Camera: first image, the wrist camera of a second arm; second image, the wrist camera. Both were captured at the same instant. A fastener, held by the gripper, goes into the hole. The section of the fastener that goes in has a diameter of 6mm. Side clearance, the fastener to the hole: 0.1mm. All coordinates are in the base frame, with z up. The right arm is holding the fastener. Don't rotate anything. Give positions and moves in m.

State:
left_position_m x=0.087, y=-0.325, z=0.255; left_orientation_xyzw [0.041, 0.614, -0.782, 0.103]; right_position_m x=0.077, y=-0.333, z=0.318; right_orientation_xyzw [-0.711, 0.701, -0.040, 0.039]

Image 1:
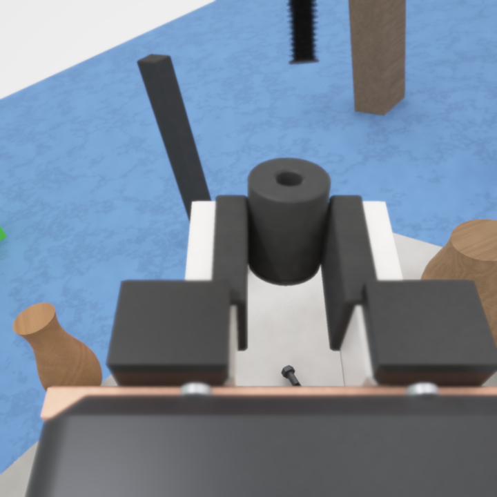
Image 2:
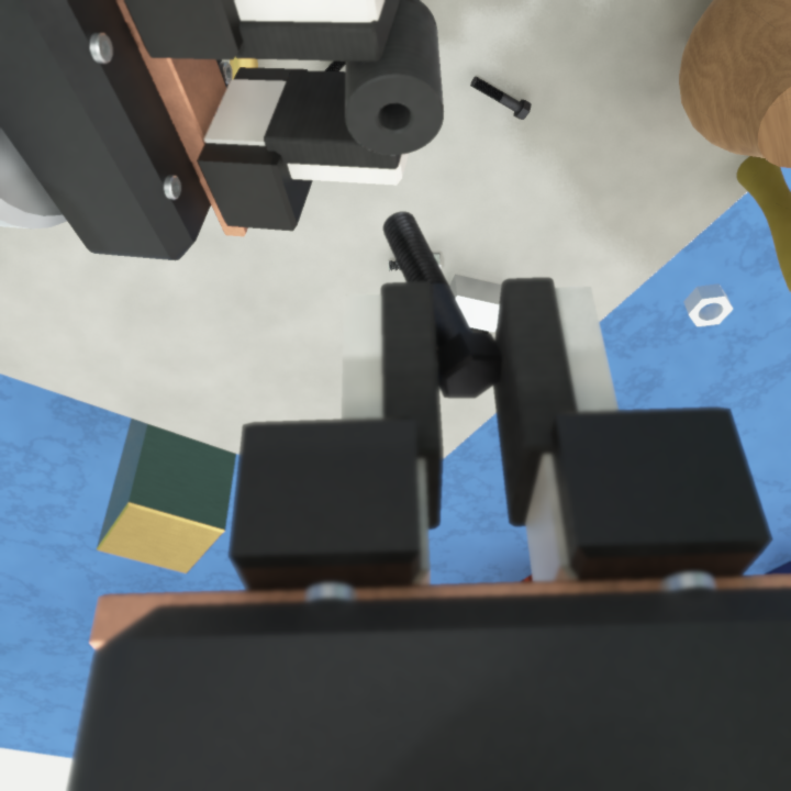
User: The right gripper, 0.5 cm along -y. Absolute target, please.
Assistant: x=0.077, y=-0.338, z=0.318
